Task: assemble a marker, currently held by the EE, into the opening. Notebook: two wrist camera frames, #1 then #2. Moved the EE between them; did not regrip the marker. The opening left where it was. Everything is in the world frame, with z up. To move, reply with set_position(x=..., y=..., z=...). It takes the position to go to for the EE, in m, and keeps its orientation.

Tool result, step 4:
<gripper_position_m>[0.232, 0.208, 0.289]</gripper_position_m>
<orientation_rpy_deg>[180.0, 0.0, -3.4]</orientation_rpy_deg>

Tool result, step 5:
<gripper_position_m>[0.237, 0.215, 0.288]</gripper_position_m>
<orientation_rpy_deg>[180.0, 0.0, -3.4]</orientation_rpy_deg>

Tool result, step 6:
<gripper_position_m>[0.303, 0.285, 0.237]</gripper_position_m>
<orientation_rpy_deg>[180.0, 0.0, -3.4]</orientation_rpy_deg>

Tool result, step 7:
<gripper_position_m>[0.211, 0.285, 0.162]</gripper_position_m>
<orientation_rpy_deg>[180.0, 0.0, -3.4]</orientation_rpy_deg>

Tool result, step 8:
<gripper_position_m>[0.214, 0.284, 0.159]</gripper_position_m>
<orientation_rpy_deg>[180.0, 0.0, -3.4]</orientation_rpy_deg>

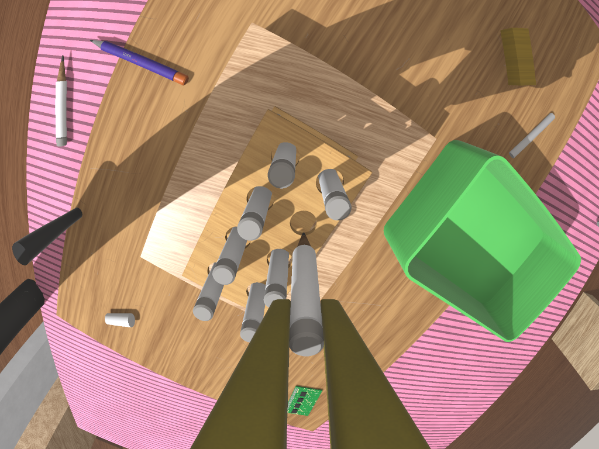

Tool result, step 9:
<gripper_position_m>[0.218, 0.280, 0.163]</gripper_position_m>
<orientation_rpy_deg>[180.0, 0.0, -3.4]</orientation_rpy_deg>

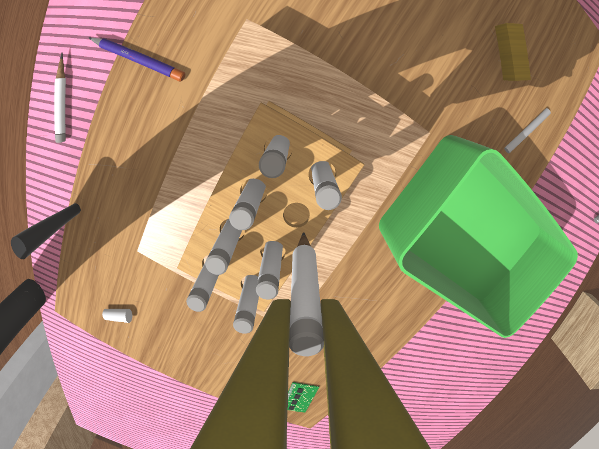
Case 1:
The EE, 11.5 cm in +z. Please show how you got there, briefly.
Now at [0.218, 0.280, 0.163]
Move by [0.000, 0.000, 0.115]
x: 0.218 + 0.000 = 0.218
y: 0.280 + 0.000 = 0.280
z: 0.163 + 0.115 = 0.278
Answer: set_position(x=0.218, y=0.280, z=0.278)

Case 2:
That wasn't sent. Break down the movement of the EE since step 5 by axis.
[-0.019, 0.065, -0.125]
